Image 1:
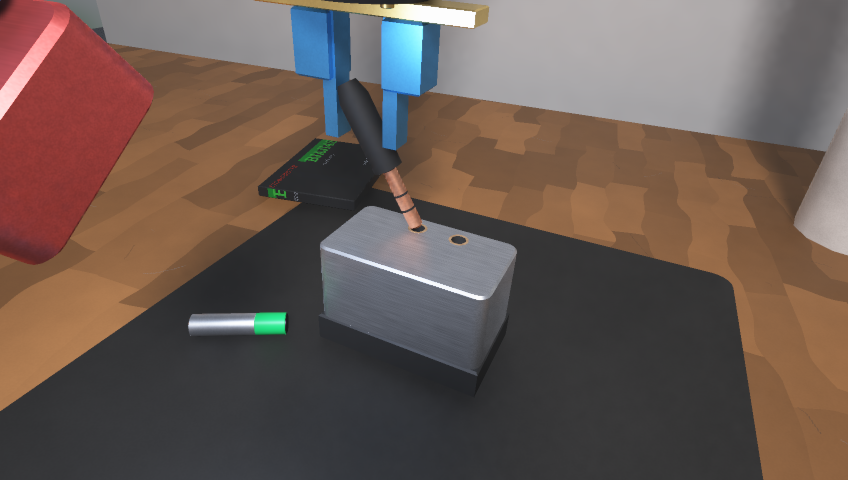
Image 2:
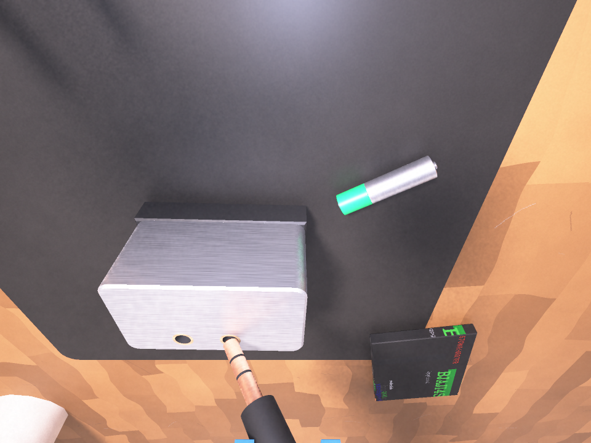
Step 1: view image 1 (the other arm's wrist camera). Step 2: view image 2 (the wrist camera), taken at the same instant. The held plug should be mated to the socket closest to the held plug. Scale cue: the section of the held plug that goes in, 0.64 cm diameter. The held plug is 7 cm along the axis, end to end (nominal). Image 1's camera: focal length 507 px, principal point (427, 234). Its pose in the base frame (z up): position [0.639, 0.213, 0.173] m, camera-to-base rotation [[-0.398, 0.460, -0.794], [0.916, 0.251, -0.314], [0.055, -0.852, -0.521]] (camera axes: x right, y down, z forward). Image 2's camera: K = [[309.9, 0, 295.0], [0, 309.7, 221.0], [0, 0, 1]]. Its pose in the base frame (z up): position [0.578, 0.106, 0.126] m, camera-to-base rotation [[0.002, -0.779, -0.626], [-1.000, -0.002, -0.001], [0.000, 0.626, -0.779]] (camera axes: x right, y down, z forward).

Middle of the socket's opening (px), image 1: (417, 228)
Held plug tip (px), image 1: (416, 226)
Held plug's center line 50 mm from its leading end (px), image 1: (367, 126)
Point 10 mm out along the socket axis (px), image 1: (418, 209)
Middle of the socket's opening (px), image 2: (230, 340)
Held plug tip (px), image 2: (229, 341)
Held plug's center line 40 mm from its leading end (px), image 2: (269, 435)
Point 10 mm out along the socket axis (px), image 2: (226, 362)
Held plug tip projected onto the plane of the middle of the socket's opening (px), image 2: (230, 339)
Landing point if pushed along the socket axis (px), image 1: (416, 228)

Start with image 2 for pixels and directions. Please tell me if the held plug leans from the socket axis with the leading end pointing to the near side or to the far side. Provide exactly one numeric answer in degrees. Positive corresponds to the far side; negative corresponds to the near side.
+9

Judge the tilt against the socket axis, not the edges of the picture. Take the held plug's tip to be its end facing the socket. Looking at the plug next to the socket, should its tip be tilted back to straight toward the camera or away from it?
Its tip should be tilted back toward the camera.

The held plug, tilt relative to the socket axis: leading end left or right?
Left

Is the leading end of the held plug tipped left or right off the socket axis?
Left
